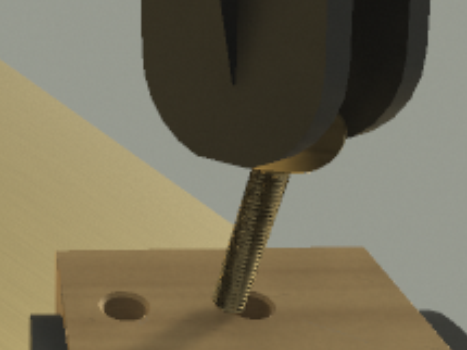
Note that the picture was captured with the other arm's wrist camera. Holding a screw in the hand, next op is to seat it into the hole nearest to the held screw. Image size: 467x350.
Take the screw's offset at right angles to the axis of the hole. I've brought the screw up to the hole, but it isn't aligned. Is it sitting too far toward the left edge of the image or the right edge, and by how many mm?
The left edge, 2 mm
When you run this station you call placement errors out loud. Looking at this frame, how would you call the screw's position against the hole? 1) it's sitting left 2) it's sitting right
1
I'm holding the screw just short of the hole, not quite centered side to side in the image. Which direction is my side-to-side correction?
Rightward.
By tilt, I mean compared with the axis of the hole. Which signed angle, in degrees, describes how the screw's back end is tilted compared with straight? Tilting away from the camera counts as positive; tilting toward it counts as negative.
-7.5°
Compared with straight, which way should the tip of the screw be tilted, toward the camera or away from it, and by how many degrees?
Toward the camera, 7.5°
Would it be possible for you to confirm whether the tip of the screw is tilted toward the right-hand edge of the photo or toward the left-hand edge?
It is tilted toward the left-hand edge.
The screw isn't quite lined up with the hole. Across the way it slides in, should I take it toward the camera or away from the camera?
away
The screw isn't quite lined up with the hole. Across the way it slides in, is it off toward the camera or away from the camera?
toward
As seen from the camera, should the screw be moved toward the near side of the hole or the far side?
far
